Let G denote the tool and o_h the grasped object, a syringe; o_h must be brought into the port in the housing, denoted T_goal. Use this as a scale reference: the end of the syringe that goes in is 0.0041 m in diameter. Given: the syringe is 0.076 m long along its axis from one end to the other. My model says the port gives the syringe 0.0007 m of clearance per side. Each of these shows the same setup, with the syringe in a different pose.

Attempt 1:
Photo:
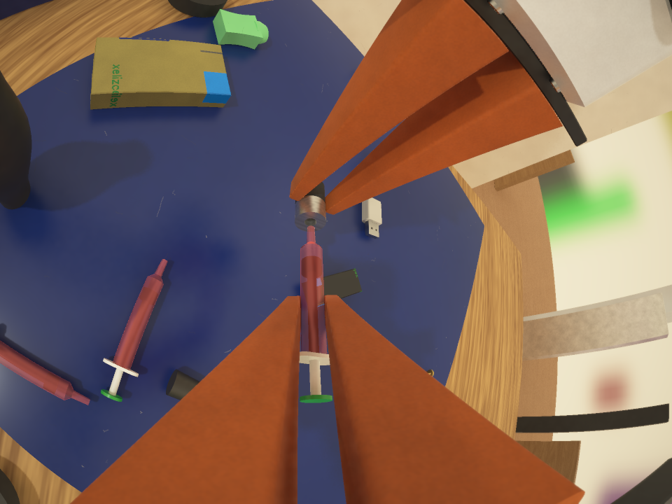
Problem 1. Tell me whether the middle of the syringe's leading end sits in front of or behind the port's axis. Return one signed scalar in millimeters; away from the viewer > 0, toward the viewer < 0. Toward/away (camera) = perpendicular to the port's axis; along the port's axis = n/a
-0.4
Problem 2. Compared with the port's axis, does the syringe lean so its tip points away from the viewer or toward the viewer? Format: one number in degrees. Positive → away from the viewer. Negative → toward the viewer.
0.0
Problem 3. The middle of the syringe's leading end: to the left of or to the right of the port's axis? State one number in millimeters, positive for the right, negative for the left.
0.1
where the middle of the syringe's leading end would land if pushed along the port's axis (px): (310, 221)

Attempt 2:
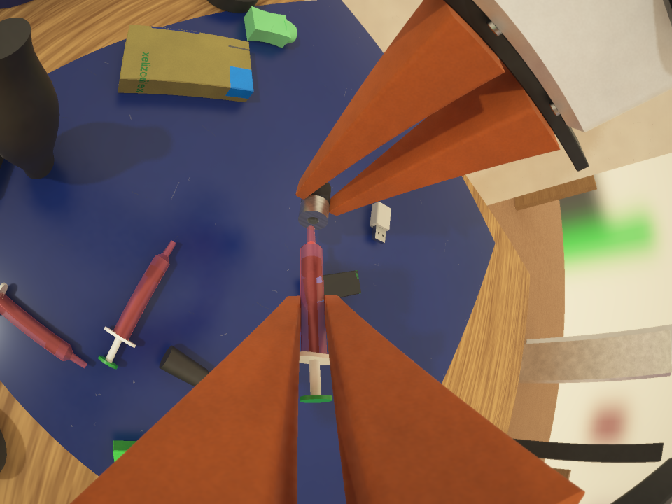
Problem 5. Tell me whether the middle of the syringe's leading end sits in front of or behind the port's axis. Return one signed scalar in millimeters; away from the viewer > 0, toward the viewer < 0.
-5.5
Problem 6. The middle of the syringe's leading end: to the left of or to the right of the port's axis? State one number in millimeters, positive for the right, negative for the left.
-0.6
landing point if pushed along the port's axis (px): (312, 213)

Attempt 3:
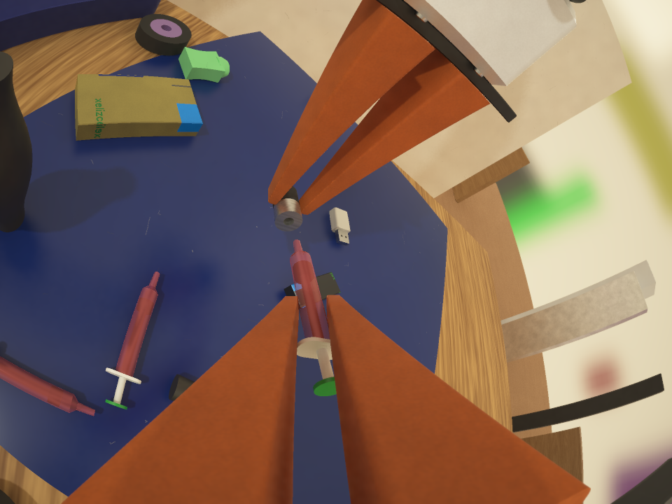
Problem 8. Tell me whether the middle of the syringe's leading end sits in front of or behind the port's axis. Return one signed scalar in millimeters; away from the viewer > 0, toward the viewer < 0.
-2.7
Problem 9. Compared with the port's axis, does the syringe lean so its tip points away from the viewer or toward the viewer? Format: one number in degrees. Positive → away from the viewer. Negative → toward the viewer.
8.8
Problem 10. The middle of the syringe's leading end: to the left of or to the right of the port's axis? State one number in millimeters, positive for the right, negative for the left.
2.1
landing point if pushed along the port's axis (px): (292, 217)

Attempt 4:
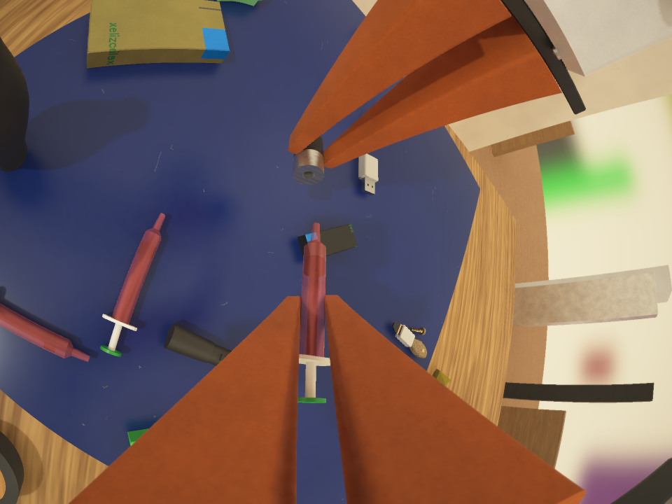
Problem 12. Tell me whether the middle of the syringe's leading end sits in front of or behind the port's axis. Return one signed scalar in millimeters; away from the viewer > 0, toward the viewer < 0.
7.0
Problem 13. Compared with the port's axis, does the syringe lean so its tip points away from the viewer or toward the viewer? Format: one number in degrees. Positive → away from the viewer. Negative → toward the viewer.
3.1
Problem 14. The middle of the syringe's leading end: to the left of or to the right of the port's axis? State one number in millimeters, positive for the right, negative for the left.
3.2
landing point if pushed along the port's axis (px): (315, 184)

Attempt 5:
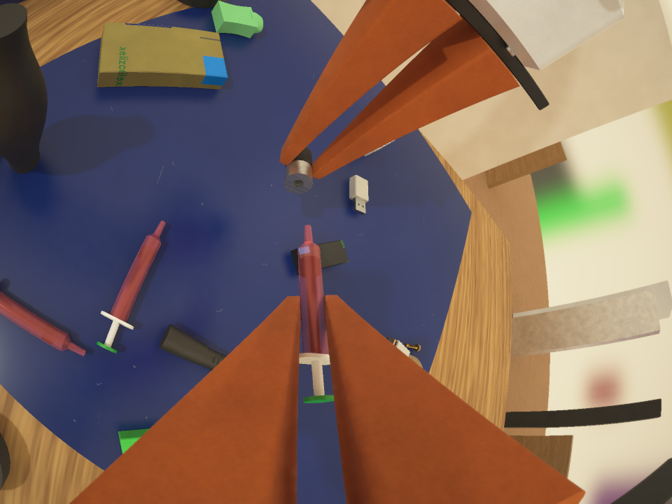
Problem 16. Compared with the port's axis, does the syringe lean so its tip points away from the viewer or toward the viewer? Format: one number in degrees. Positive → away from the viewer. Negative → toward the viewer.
-1.0
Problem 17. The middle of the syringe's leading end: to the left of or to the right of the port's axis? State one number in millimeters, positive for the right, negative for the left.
4.4
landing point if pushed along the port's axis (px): (306, 183)

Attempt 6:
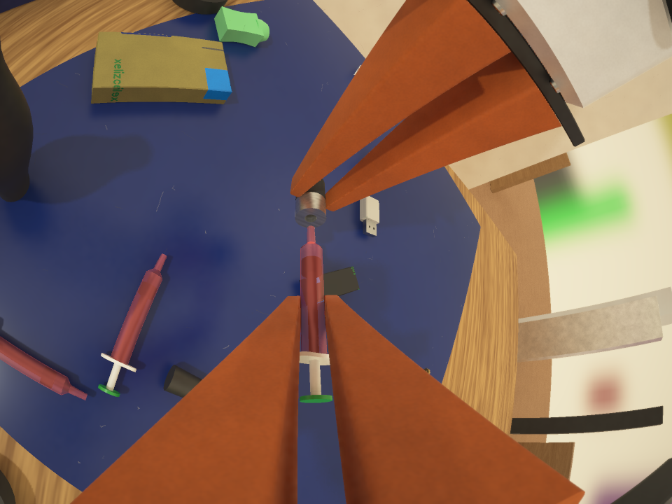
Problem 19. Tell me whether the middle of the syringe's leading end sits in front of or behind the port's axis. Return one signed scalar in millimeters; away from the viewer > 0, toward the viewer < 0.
0.0
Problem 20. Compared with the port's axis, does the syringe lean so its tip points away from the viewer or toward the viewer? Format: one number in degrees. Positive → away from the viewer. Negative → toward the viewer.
0.0
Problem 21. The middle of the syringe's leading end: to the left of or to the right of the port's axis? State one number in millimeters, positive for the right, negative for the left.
0.0
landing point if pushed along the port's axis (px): (310, 218)
